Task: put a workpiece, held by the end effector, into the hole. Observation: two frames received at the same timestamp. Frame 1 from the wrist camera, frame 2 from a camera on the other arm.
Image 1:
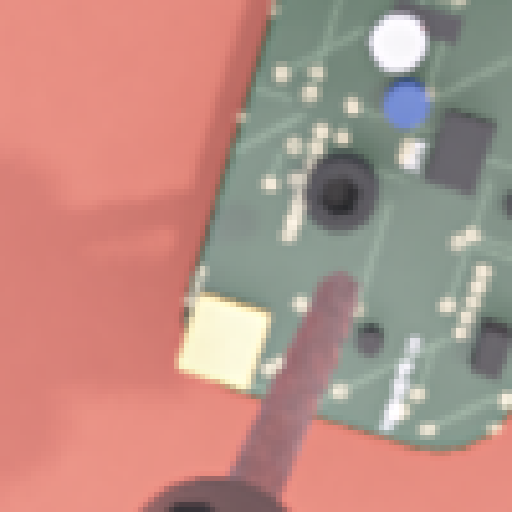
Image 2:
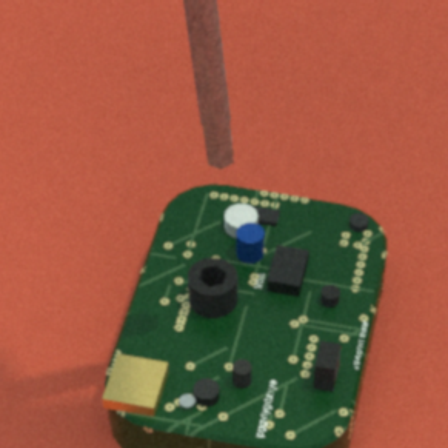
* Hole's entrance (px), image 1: (340, 196)
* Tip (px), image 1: (340, 291)
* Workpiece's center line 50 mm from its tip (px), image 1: (270, 449)
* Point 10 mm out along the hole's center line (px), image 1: (336, 211)
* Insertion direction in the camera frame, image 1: [0.14, -0.29, 0.95]
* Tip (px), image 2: (220, 159)
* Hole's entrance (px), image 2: (212, 276)
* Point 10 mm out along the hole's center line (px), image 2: (211, 241)
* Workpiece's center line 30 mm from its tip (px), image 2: (204, 30)
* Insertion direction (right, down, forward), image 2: [-0.05, 0.60, 0.80]
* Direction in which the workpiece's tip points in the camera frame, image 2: [0.02, 0.55, 0.84]
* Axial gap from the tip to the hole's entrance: 35.6 mm
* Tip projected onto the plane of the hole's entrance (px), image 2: (222, 291)
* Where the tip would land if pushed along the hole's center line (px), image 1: (352, 228)
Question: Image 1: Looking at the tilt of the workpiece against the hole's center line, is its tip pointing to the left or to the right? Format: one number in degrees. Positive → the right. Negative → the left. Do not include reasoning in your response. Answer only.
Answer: 5
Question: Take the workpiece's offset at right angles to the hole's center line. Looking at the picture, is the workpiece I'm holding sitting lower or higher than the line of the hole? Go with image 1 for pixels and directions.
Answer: lower
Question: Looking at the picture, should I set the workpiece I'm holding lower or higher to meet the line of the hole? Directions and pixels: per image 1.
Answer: higher
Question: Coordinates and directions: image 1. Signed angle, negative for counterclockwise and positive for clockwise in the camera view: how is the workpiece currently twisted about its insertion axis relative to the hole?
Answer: -14°
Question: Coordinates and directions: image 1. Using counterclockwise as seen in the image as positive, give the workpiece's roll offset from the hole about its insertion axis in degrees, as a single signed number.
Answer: 14
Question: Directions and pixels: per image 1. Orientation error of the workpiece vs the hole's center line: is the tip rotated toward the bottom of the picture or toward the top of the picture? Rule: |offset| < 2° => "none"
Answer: Up
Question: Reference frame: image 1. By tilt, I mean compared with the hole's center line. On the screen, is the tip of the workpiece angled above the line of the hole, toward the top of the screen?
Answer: Yes
